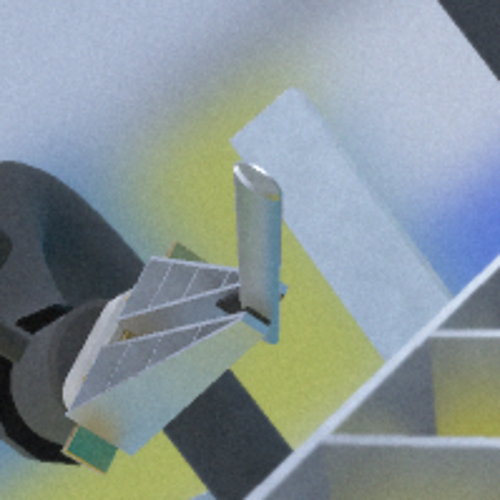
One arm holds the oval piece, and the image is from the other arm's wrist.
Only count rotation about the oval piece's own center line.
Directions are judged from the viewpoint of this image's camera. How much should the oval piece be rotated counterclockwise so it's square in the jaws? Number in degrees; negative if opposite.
14
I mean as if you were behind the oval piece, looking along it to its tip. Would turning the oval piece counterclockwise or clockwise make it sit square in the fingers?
Clockwise
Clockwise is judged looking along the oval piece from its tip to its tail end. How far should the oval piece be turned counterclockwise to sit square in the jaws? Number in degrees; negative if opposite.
14
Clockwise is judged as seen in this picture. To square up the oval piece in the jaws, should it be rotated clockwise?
No
